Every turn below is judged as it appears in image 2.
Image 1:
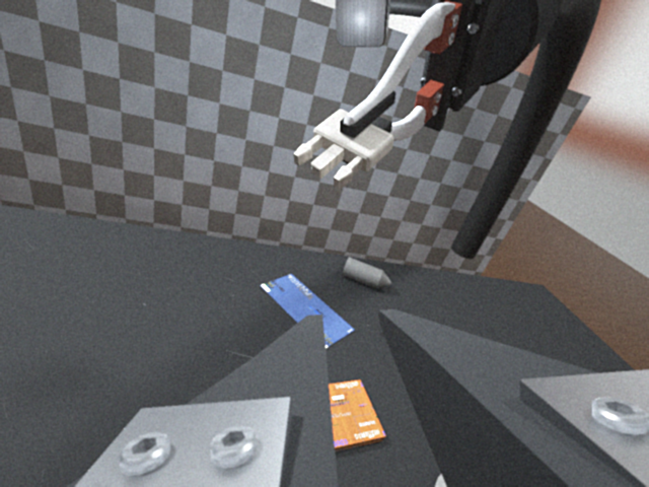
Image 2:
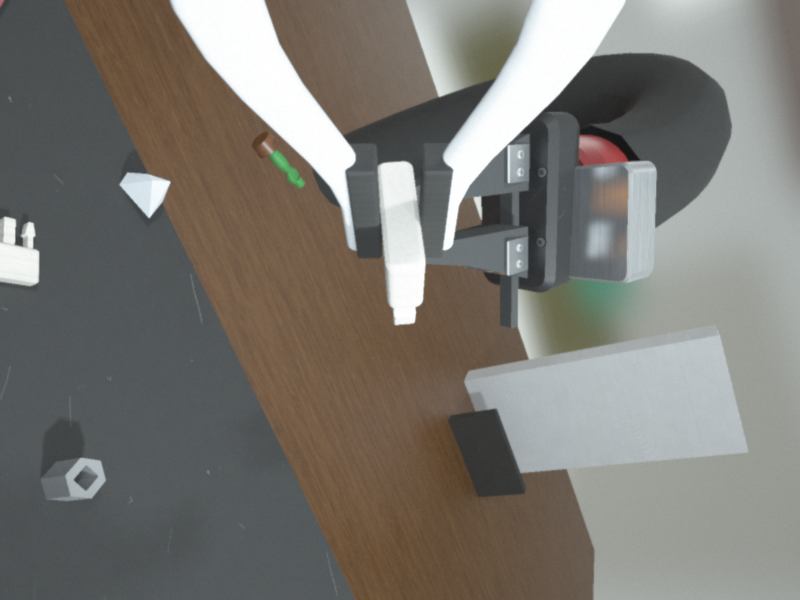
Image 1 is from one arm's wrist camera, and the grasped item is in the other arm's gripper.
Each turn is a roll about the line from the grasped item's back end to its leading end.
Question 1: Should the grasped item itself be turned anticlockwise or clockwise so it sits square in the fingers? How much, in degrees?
5° clockwise
